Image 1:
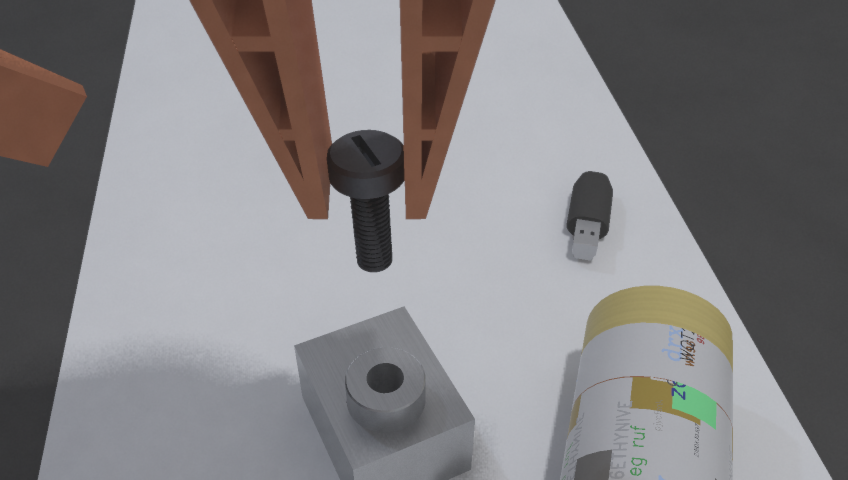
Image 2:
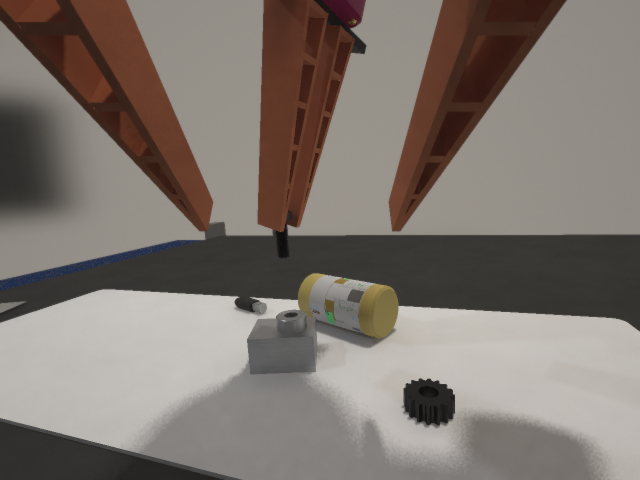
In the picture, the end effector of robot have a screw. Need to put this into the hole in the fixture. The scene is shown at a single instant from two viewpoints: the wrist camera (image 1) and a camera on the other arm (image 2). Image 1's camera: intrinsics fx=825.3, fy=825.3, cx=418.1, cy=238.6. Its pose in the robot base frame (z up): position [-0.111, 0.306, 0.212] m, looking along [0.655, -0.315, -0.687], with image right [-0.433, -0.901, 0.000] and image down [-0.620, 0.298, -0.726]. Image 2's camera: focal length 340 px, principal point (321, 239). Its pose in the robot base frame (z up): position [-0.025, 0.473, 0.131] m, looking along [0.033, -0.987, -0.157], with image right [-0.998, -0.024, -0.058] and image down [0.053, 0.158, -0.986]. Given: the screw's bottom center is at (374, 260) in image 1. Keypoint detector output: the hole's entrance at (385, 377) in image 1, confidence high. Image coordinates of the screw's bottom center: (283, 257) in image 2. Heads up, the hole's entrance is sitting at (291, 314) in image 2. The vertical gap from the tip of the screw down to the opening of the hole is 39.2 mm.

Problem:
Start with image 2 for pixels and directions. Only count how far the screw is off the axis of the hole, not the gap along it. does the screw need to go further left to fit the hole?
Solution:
no

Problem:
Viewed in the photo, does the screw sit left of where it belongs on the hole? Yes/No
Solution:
Yes
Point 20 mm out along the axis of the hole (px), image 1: (382, 324)
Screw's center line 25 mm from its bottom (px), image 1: (367, 168)

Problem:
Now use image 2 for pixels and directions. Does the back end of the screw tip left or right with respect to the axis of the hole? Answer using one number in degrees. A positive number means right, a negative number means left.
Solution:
-1.0
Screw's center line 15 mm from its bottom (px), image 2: (281, 234)

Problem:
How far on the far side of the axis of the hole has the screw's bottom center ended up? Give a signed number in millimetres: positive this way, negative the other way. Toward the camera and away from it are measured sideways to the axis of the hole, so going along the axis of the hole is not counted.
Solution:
0
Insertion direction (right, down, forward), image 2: [0.06, 0.99, 0.16]
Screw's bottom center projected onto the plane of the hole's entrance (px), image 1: (380, 372)
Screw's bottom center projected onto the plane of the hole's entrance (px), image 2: (288, 315)
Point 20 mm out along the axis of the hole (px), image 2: (288, 285)
